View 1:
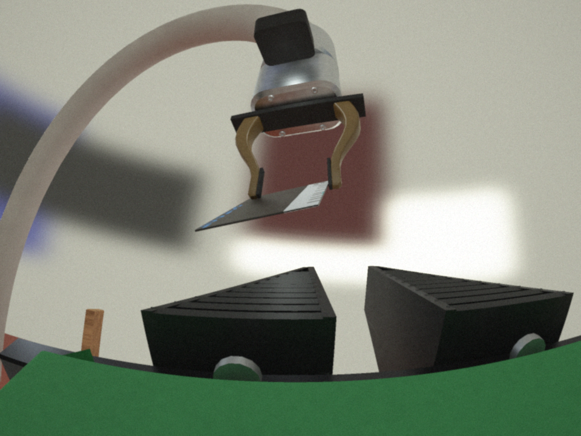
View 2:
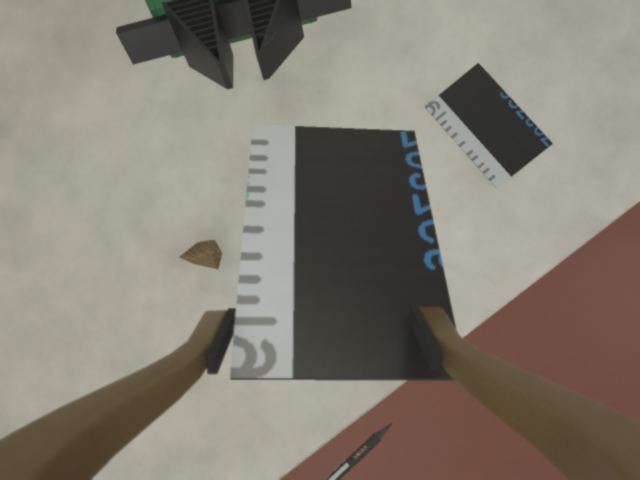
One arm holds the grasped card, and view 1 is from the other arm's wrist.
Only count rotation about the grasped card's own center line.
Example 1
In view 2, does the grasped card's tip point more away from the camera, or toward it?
Away
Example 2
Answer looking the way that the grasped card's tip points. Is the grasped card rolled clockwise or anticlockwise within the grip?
Clockwise
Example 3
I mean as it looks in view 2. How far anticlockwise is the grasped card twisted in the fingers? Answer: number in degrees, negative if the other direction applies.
-5
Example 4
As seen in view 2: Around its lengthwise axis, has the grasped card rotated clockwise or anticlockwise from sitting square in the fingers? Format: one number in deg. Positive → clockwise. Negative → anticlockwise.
5
